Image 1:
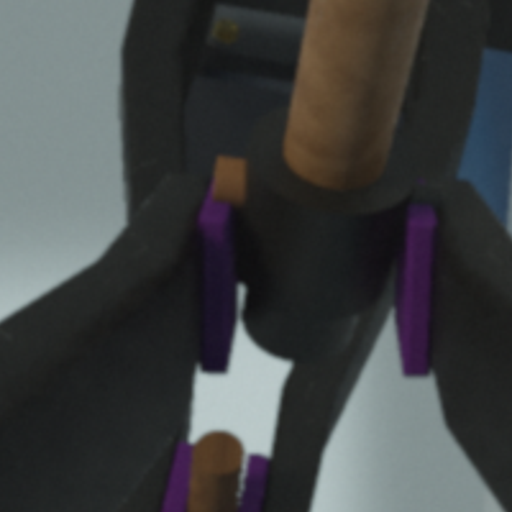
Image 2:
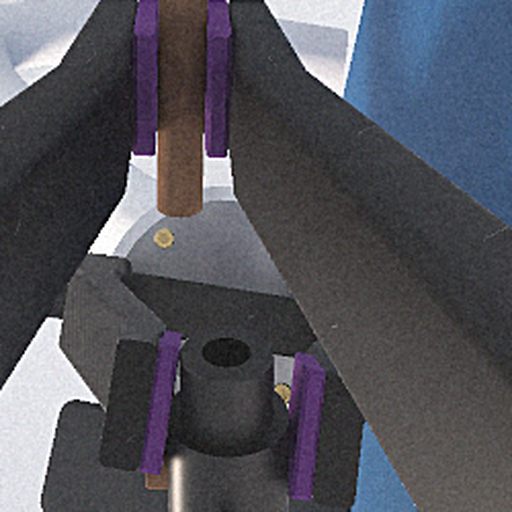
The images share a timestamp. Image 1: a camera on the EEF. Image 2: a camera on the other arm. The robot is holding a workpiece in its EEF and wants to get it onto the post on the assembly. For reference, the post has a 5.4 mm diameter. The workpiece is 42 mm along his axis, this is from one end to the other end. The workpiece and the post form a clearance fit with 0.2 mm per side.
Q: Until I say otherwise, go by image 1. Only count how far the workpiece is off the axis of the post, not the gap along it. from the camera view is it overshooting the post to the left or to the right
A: to the right
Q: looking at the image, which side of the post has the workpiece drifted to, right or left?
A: right
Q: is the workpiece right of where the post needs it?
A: yes
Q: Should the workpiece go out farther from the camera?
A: No
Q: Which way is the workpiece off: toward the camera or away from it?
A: Away from the camera, 4.9 mm.
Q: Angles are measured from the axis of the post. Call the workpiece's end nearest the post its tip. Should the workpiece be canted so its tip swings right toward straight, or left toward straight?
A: Right
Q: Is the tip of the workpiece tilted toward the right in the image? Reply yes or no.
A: no
